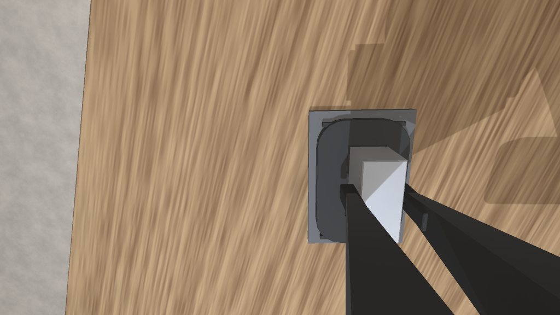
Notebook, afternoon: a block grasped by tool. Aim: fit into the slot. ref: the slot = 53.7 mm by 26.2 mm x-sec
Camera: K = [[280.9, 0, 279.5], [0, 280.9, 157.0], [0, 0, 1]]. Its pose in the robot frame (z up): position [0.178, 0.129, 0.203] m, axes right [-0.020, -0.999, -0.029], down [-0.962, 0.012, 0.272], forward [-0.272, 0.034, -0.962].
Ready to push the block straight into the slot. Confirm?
Yes. It's lined up and straight, so push it straight in.
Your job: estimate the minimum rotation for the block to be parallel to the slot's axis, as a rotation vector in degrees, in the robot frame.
[0, 0, 0]
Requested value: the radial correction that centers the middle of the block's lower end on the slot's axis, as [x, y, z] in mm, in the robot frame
[0.1, 0.3, 0.0]
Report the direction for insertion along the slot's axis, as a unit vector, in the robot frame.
[0.00, 0.00, -1.00]
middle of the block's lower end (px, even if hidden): [366, 183]
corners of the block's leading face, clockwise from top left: [350, 147], [386, 147], [380, 216], [347, 216]
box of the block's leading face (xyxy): [347, 147, 386, 216]
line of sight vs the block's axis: 26°
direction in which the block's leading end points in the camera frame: [0.03, -0.27, 0.96]
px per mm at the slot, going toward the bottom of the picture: 1.3
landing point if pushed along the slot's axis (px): [365, 181]
